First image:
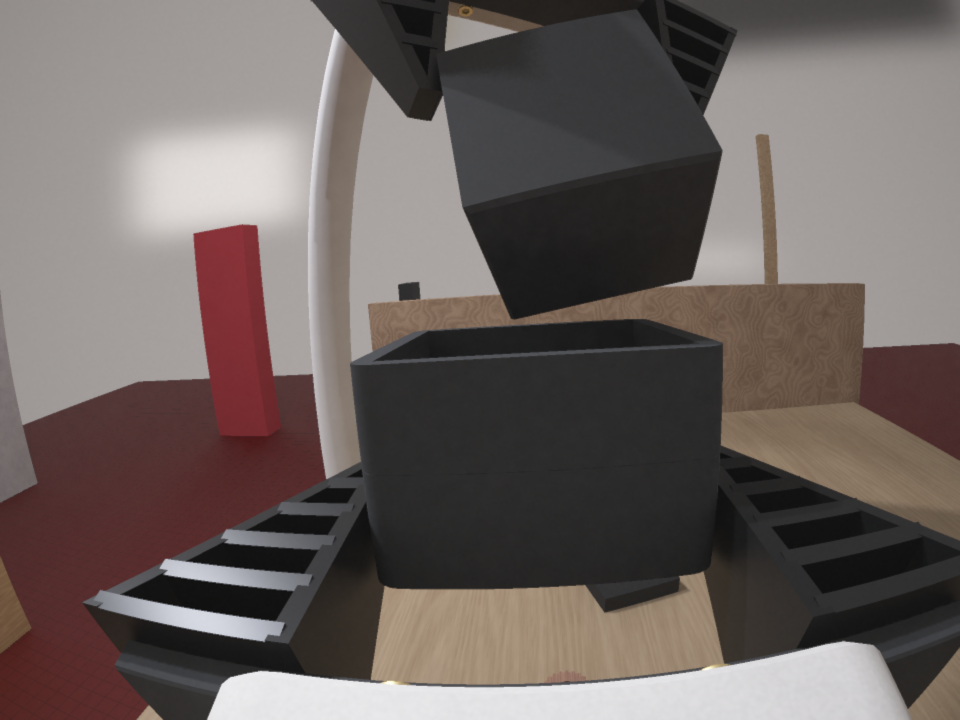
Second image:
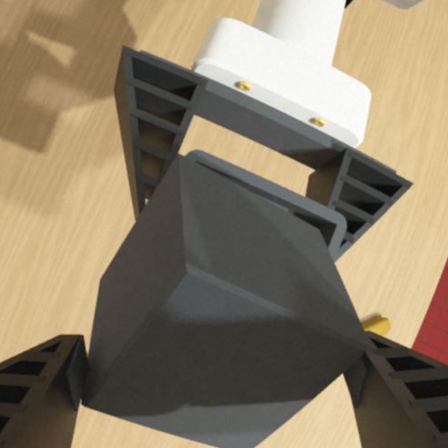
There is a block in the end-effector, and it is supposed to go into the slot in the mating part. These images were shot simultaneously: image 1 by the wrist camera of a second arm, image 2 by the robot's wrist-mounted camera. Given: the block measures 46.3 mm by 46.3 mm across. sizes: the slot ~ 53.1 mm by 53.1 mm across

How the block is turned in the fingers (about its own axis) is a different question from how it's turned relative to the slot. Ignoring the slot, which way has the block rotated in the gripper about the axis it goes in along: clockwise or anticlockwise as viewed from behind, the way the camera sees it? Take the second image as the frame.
clockwise
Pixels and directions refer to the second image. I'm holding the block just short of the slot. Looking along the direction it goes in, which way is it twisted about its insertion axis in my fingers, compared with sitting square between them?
Clockwise
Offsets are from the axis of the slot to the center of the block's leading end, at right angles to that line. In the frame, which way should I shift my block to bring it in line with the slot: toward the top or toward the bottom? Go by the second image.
bottom
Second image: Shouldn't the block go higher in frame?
No
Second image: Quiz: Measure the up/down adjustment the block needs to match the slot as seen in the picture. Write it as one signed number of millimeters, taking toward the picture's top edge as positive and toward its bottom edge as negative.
-7 mm
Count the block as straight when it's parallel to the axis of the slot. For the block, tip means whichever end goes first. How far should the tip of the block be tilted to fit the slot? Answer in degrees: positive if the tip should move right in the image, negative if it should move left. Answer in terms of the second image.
-4.0°
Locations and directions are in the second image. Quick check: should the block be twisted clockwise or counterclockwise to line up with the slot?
counterclockwise
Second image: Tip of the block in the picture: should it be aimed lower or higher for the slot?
lower
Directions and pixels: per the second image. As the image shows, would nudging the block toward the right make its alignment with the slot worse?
No
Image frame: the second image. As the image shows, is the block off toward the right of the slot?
No
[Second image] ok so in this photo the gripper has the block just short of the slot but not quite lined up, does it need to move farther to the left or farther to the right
farther to the right
